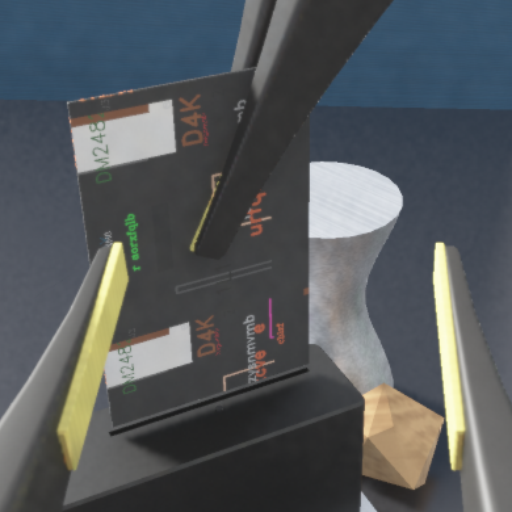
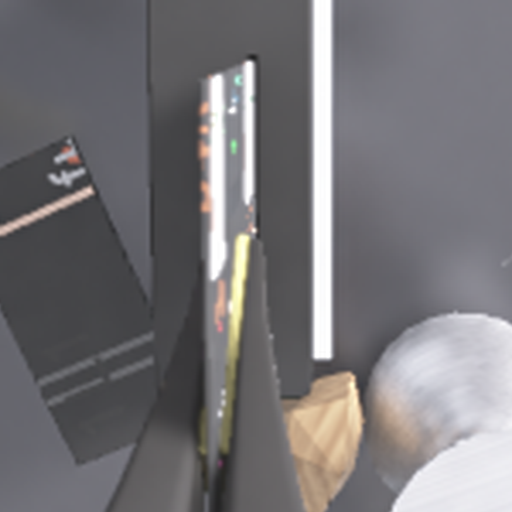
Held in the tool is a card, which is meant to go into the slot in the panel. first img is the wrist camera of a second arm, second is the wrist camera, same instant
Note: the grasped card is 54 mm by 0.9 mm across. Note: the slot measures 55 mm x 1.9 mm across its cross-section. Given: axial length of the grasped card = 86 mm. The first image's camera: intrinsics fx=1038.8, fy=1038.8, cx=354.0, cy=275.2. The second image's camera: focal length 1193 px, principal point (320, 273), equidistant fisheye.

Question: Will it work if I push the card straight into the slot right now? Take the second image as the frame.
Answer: Yes. It's lined up and straight, so guide it straight in.
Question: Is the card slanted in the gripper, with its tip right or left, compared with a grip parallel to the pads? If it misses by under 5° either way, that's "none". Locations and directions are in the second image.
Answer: none
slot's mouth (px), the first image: (213, 400)
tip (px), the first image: (214, 393)
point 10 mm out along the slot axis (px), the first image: (211, 370)
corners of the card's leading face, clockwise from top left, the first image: (117, 424), (303, 363), (304, 365), (118, 426)
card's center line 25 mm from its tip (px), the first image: (209, 314)
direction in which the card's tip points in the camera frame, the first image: [-0.03, 0.83, 0.55]
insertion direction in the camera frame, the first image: [-0.03, 0.83, 0.55]
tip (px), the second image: (252, 214)
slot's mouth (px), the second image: (253, 210)
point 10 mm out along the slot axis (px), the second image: (250, 218)
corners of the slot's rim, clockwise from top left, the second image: (246, 58), (257, 58), (260, 356), (249, 356)
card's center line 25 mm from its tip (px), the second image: (243, 238)
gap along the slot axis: 2.1 mm
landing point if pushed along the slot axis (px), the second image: (253, 212)
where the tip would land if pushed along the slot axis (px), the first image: (214, 399)
